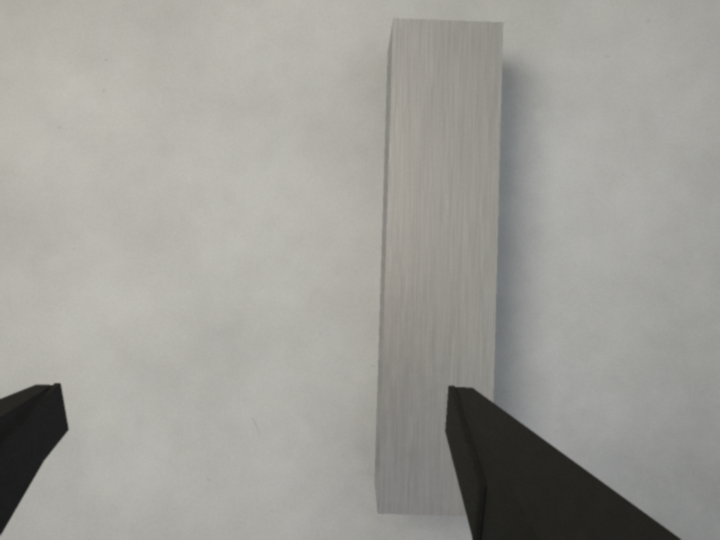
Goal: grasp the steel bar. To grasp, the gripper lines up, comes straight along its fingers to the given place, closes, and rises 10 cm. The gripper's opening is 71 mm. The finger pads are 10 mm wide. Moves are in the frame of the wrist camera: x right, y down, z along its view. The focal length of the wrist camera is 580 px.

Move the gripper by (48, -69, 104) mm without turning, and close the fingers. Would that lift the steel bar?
No.

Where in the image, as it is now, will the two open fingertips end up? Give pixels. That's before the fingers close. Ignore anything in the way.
(341, 149) and (535, 151)
